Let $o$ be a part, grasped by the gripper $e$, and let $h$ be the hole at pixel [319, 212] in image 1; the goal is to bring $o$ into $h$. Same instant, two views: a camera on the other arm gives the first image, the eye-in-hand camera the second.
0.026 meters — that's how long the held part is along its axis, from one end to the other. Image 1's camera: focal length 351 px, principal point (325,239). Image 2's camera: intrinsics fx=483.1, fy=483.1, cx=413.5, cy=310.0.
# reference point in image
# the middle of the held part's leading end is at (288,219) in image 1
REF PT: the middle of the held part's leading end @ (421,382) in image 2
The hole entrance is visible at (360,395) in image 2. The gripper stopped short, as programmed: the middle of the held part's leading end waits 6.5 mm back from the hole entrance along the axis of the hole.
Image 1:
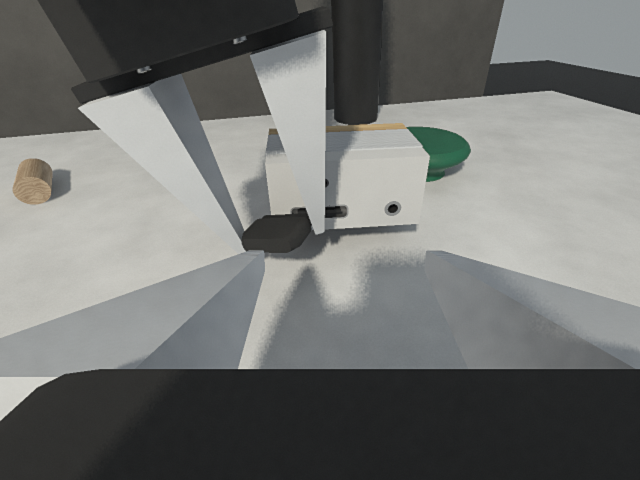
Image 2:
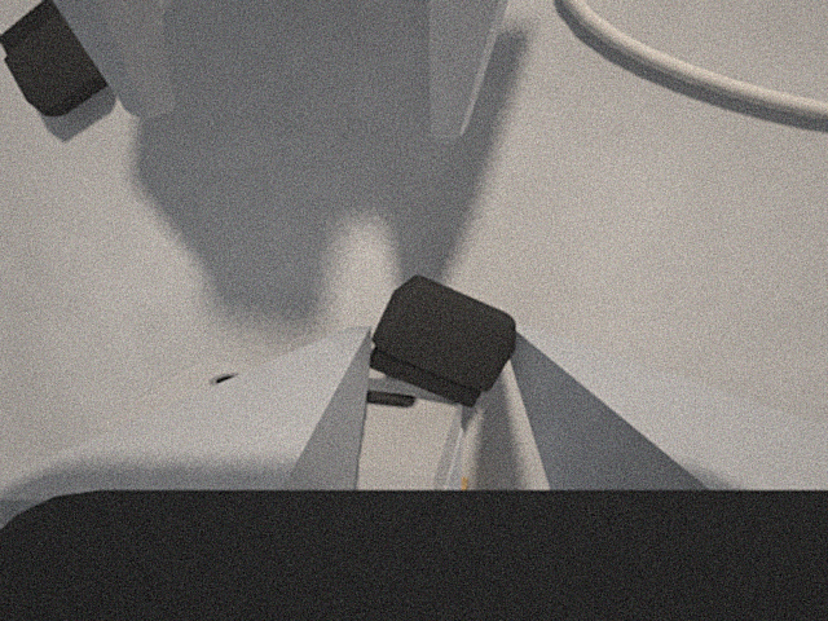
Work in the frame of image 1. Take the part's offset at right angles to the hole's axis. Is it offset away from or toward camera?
Toward
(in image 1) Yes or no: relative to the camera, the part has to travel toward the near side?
No
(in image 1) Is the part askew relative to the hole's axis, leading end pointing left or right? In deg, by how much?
right, 25°
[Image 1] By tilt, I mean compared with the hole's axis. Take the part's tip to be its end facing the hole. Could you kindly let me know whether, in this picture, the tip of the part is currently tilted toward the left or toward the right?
The tip is tilted toward the right.
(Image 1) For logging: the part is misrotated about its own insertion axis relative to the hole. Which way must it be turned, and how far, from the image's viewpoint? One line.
clockwise 14 degrees
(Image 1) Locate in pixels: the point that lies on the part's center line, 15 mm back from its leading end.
(275,233)
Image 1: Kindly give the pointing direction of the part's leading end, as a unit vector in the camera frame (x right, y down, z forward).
[0.34, -0.54, 0.77]
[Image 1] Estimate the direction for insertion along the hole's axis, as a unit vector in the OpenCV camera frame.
[-0.09, -0.57, 0.82]
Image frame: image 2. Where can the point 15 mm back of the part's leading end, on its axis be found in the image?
(445,336)
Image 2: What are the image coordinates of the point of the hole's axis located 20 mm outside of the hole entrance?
(357,328)
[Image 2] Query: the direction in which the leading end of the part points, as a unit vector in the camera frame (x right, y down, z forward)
[-0.41, 0.83, 0.37]
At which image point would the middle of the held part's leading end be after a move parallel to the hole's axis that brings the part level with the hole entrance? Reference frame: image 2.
(421,404)
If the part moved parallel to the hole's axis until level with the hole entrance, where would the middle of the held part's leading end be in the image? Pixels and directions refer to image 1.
(288,213)
